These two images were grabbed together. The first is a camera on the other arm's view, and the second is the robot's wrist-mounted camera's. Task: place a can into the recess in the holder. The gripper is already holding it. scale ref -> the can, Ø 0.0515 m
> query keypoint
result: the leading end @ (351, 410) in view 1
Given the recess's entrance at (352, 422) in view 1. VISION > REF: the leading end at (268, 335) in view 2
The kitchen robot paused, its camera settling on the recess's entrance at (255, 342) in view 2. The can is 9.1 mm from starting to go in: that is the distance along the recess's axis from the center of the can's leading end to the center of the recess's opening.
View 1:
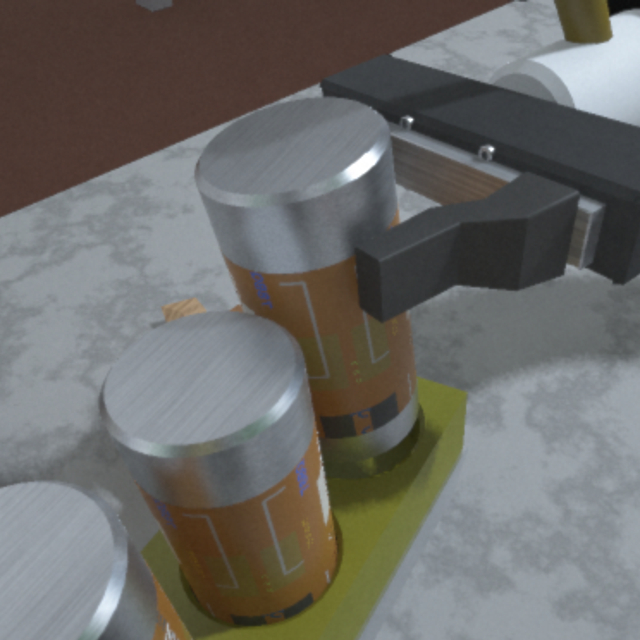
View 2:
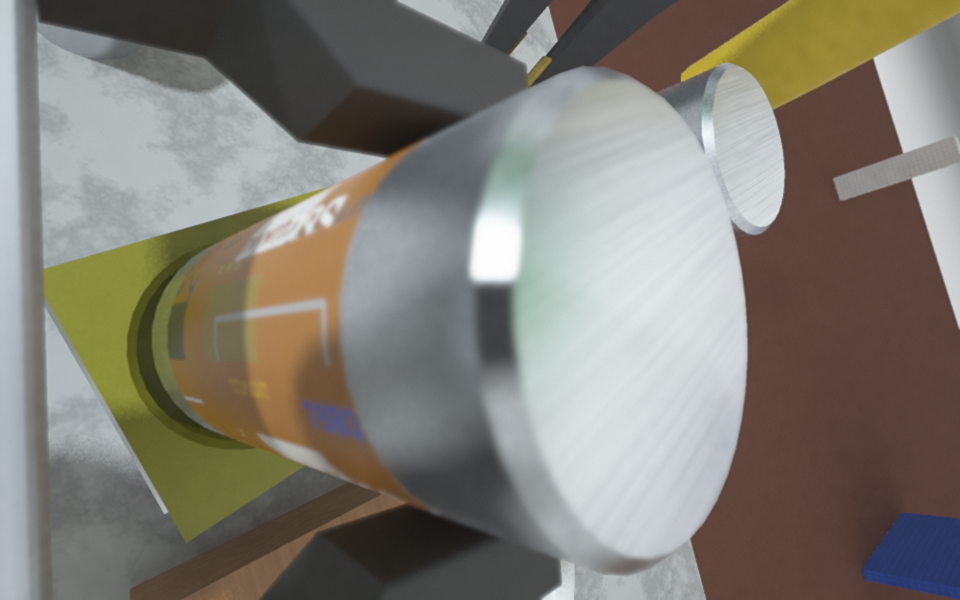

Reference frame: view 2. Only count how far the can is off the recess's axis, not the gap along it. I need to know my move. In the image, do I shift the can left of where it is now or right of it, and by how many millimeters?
Left of it, 1 mm

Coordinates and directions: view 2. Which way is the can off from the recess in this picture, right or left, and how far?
Right, 1 mm

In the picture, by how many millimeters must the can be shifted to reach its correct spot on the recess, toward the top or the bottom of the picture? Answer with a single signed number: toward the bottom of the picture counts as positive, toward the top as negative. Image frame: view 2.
+2 mm

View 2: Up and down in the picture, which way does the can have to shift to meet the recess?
Down

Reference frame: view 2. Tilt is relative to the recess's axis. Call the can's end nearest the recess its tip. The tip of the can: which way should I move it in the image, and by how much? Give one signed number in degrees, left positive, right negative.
-5°

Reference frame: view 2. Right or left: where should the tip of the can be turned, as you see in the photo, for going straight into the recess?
right

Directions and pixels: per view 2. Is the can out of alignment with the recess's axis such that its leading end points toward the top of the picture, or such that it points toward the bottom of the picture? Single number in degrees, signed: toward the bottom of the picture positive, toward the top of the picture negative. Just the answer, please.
0

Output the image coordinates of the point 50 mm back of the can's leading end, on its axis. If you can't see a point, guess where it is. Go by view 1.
(328, 311)

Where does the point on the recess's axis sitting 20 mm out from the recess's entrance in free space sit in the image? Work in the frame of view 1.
(348, 386)

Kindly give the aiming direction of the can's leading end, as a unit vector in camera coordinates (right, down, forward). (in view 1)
[0.20, 0.63, 0.75]

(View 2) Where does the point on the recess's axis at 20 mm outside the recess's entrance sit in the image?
(277, 341)

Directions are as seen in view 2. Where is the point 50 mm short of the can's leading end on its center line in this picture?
(371, 329)

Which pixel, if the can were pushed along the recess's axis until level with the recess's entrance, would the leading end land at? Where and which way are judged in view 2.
(258, 336)

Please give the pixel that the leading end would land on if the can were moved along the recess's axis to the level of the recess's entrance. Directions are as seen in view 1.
(353, 426)
